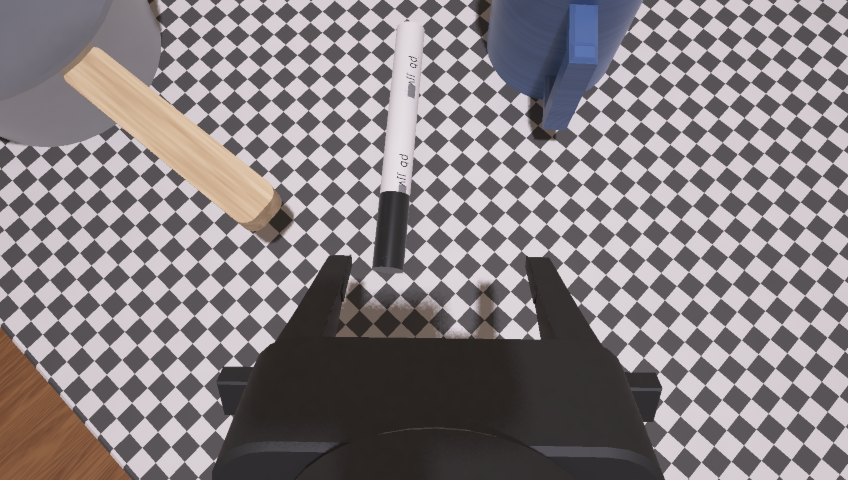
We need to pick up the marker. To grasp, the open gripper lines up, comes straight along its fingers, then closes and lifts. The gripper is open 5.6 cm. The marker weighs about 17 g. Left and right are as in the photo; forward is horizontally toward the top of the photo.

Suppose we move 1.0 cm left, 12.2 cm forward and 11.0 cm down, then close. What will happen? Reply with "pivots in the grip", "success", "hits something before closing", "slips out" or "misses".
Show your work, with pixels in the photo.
Open fingertips: [368, 89] and [469, 89]
Their height above the table: 0.7 cm
Way in: clear.
The fingers overlap it by 1.4 cm from their tips.
Width at the pads: 1.6 cm
Once gripped, the pads press on it about 10° from head-on.
Weight: about 17 g
Center of mass: [399, 144]
The pads can hold that.
Answer: success
